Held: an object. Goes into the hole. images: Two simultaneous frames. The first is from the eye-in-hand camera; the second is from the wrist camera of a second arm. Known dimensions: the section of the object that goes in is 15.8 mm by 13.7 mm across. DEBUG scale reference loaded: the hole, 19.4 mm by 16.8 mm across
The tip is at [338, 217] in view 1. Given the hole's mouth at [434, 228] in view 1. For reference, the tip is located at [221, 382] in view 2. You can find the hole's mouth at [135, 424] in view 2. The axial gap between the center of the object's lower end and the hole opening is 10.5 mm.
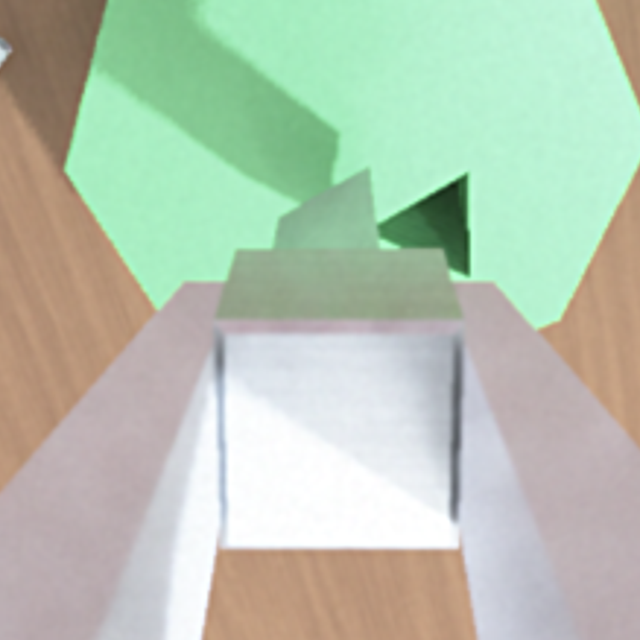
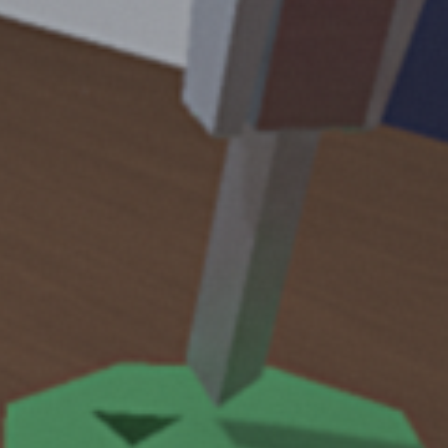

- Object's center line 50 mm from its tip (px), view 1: [338, 313]
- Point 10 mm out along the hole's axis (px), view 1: [437, 259]
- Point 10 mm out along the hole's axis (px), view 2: [137, 378]
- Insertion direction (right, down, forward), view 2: [-0.07, 0.93, 0.37]
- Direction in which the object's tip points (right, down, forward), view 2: [-0.18, 0.80, 0.58]
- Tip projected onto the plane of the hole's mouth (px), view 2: [217, 430]
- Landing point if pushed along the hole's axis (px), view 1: [340, 185]

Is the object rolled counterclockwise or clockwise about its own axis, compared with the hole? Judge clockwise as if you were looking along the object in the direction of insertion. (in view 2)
Clockwise

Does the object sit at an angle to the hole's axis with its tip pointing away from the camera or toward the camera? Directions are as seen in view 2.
Away

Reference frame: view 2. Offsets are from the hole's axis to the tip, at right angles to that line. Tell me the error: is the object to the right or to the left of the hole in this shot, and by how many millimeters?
To the right, 16.7 millimeters

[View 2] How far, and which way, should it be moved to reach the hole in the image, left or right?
16.7 mm left

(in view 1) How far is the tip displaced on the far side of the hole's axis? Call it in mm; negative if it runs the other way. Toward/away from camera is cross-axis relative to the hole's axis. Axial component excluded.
-8.1

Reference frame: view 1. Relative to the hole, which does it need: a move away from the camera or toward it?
away

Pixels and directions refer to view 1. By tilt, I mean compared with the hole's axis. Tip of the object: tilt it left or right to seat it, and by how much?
Right by 2°

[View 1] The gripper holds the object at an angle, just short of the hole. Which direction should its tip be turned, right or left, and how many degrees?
Right, 2 degrees

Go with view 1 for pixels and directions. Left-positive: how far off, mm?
14.6 mm
